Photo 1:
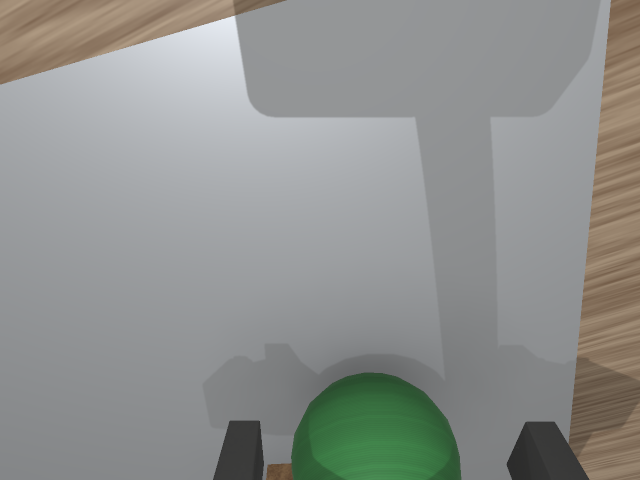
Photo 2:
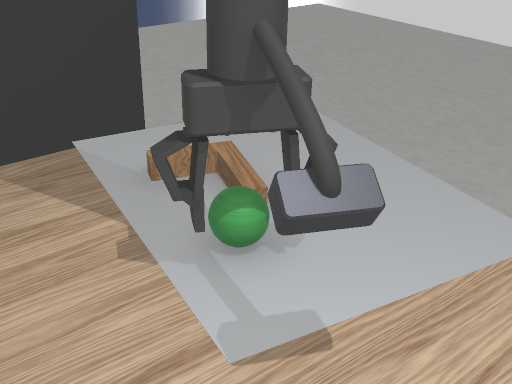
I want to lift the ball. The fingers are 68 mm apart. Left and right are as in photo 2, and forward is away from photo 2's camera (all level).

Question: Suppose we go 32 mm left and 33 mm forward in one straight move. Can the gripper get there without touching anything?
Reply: No.
